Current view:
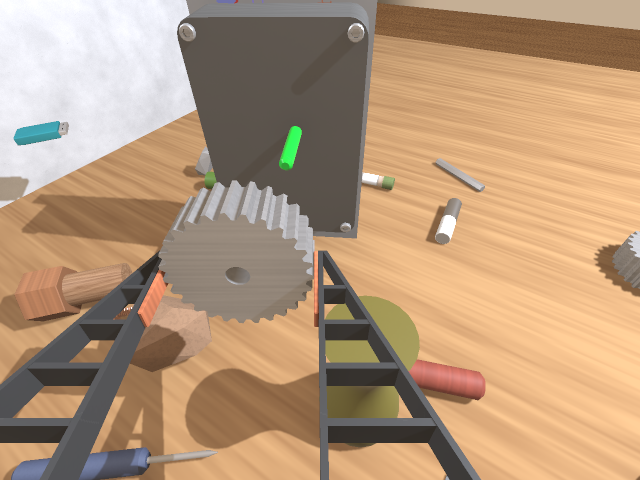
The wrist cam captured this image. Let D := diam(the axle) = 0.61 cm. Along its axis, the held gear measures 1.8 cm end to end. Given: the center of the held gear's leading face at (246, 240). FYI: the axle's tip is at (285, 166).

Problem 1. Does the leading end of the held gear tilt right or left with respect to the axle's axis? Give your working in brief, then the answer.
Leading end at (246, 240)
10 mm back along its center line: (241, 259)
If it were straight, that would be at (238, 261)
The difference has a component of 2.1 px right
At about 3.08 px/mm, that's 2.1 / 3.08 = 0.7 mm
Its tail end leans asin(0.7 / 10) = 4° that way, so its leading end points left
So: Left

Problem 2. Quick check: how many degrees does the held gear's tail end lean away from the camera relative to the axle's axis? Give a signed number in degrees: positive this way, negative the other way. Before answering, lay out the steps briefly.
Leading end at (246, 240)
10 mm back along its center line: (241, 259)
If it were straight, that would be at (238, 261)
The difference has a component of 2.4 px closer to the camera
At about 1.9 px/mm, that's 2.4 / 1.9 = 1.3 mm
Its tail end leans asin(1.3 / 10) = 7° that way, so its leading end points farther from the camera
So: -7

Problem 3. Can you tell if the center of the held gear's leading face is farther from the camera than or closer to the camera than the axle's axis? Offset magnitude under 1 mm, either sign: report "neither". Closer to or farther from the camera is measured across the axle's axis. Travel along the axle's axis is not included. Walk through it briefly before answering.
Leading end at (246, 240), axle at (285, 166)
Gap along the axis ≈ 42.6 mm
Pushed straight on, it lands at (270, 171)
Its miss has a component of 10.5 px farther from the camera
Scale that way ≈ 1.9 px/mm
Offset = 10.5 / 1.9 = 5.5 mm
So: Farther
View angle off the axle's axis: 35°
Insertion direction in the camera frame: [0.11, -0.70, 0.71]
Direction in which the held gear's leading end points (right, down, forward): [0.00, -0.63, 0.77]
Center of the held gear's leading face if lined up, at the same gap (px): (264, 234)
